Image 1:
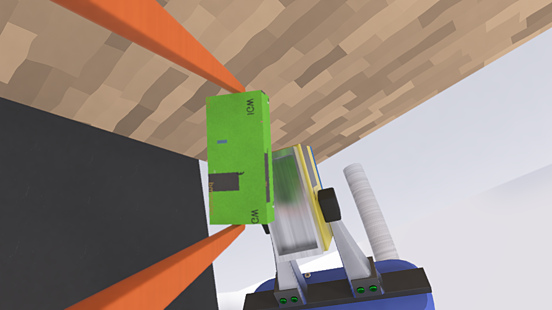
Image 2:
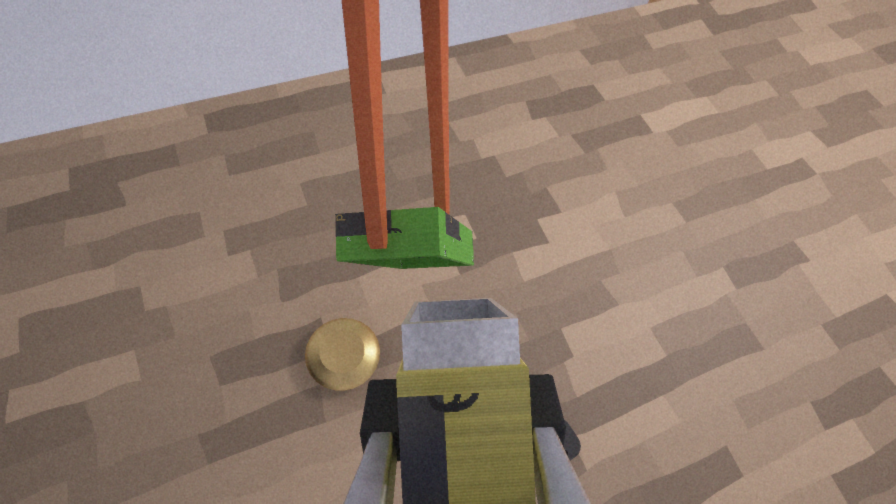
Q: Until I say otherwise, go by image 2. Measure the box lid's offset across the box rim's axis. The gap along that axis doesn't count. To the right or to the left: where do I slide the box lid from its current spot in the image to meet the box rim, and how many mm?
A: To the right, 10.6 mm
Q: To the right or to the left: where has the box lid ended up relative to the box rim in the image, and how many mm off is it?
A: To the left, 10.6 mm
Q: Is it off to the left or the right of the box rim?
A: left
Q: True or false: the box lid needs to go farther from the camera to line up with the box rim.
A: False
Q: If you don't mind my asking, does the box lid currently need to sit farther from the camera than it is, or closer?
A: closer
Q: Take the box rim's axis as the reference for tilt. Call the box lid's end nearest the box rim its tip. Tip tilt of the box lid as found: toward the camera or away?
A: As found, the tip is tilted 4° toward the camera.
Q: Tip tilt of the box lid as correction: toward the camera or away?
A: As correction, the tip should be tilted 4° away from the camera.
